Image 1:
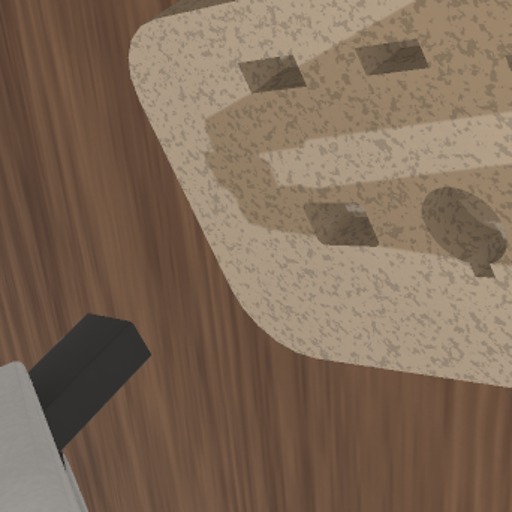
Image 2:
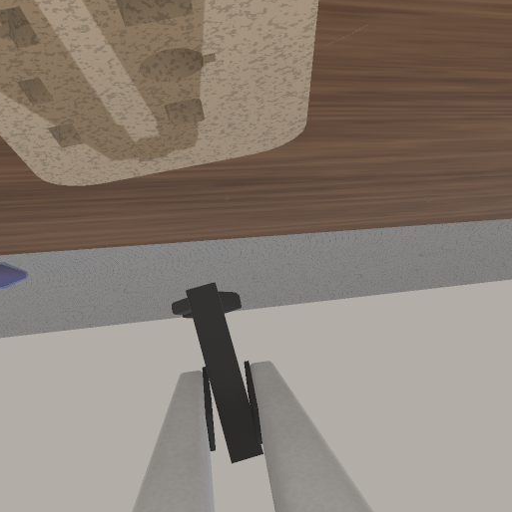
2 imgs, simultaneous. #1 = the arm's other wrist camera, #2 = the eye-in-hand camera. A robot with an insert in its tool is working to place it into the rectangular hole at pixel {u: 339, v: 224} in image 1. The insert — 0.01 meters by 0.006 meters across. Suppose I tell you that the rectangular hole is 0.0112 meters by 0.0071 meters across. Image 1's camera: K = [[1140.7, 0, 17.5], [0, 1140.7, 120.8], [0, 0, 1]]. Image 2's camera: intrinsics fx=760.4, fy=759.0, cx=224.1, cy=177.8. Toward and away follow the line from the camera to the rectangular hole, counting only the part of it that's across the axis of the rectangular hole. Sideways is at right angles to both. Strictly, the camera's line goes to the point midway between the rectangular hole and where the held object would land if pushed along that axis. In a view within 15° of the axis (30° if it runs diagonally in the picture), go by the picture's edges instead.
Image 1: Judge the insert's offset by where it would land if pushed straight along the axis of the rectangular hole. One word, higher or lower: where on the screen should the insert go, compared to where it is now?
lower

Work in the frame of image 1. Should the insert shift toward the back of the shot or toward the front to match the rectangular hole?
Toward the front

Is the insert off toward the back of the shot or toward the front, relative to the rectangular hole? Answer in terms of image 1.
Toward the back

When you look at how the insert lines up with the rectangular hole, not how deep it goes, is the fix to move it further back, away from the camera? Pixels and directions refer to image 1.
No

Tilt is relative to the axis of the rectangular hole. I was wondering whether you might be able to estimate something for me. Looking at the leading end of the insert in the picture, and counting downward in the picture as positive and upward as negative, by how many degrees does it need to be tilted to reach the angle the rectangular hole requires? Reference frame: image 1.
+5°

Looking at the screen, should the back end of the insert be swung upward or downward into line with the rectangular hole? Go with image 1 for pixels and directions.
upward

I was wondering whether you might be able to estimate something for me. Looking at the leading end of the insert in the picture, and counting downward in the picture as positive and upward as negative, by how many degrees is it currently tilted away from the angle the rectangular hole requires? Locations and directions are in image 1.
-5°

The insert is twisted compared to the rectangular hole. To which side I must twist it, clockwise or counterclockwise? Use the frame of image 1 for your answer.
Counterclockwise

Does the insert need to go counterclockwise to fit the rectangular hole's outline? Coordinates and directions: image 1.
Yes

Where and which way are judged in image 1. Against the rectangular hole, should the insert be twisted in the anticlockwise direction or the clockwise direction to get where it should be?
anticlockwise
